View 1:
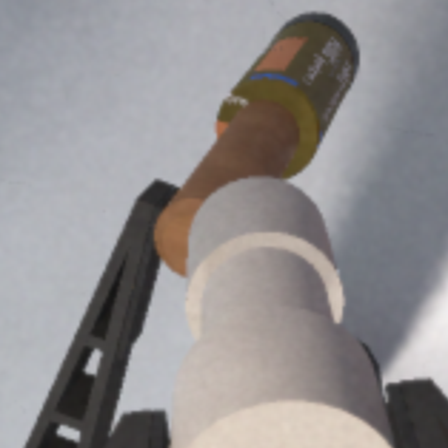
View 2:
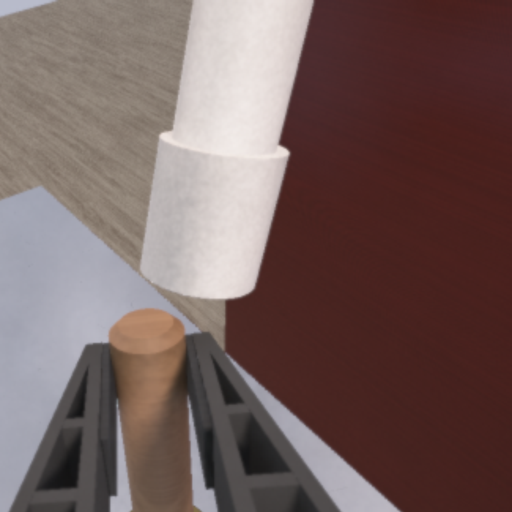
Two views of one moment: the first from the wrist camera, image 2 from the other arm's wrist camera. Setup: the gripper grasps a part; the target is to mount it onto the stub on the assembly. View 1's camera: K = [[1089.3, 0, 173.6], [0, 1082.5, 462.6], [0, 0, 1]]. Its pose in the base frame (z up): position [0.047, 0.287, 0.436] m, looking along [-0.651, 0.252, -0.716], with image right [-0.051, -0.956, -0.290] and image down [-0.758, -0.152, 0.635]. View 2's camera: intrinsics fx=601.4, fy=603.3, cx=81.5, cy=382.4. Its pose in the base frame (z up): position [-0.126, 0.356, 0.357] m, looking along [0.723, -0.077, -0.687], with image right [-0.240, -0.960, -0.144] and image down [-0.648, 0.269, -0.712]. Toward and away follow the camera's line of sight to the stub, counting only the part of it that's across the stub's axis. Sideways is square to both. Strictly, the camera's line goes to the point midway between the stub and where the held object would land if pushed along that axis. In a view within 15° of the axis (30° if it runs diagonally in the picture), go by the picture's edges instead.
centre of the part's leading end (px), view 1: x=257, y=243
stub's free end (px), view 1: x=193, y=245
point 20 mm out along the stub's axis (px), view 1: x=159, y=298
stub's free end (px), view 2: x=145, y=322
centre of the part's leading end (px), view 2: x=196, y=275
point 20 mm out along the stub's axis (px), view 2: x=135, y=220
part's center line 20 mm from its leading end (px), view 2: x=219, y=165
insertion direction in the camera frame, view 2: [0.14, 0.79, 0.60]
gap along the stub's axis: 5 mm
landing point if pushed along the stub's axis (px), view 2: x=197, y=299
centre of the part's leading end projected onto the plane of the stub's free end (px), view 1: x=264, y=231
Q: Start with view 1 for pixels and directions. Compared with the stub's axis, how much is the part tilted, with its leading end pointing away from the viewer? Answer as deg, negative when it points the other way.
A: 9
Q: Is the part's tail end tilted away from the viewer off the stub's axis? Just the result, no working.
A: no
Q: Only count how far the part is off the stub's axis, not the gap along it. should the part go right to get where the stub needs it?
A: no
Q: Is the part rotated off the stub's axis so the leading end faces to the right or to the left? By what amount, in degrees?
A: 11° left
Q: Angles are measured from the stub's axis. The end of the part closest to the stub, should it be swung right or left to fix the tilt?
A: It should be swung right.
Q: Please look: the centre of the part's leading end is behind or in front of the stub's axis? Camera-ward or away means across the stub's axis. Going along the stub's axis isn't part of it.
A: in front
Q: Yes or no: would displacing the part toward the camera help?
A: No
